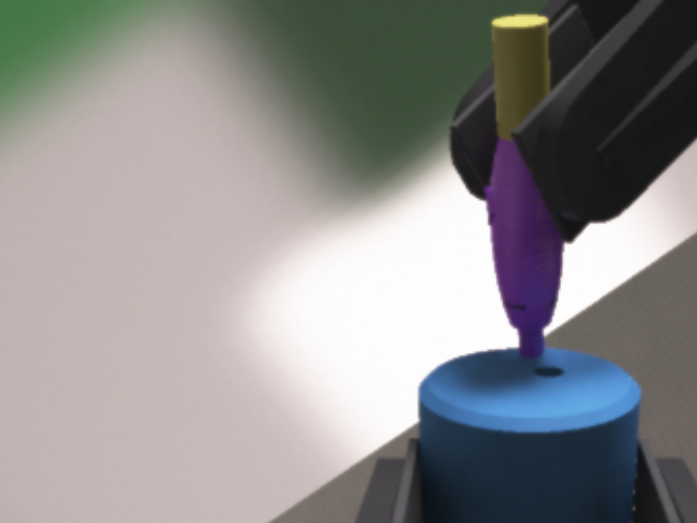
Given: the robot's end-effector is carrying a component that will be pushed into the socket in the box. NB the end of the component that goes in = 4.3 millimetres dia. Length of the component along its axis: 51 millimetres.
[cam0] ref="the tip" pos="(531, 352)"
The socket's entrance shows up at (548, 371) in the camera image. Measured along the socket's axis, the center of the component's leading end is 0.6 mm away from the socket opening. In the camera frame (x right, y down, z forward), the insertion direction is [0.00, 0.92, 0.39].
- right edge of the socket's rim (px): (564, 372)
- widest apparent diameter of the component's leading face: 26 px
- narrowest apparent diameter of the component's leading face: 13 px
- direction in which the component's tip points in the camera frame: [0.05, 0.83, 0.56]
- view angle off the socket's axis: 70 deg
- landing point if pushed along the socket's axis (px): (531, 355)
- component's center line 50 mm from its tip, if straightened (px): (537, 20)
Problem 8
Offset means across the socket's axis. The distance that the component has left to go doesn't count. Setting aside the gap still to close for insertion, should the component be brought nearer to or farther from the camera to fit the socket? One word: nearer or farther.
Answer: nearer
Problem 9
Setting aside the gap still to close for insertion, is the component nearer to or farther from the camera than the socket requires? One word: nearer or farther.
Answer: farther
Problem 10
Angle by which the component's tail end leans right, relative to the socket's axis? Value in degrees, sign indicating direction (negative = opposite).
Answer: -2
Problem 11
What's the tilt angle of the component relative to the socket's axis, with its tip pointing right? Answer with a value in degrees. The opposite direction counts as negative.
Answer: 2
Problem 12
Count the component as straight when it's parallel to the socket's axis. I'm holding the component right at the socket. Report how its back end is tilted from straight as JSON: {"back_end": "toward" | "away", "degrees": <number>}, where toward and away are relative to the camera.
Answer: {"back_end": "toward", "degrees": 12}
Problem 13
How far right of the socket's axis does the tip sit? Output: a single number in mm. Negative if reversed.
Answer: -2.8
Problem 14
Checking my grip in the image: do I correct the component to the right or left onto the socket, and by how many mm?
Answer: Right, 2.8 mm
